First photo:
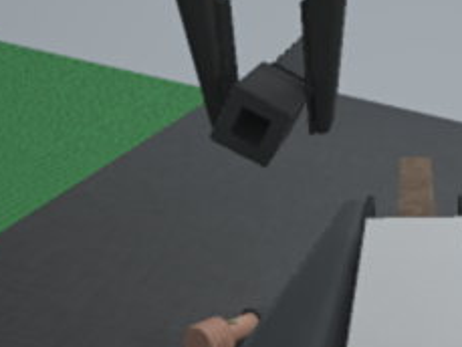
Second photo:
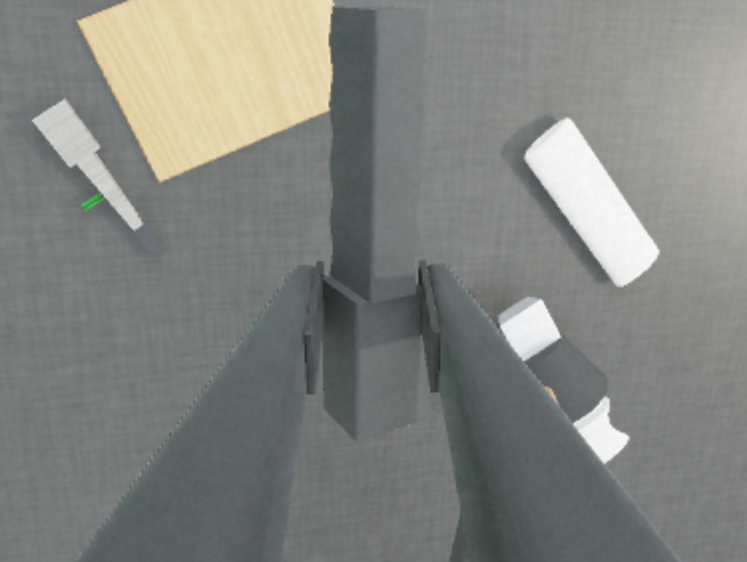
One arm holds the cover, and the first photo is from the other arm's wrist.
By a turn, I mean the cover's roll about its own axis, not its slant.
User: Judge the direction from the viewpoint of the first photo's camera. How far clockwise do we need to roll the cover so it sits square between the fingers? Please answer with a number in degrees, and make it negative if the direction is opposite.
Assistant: -30
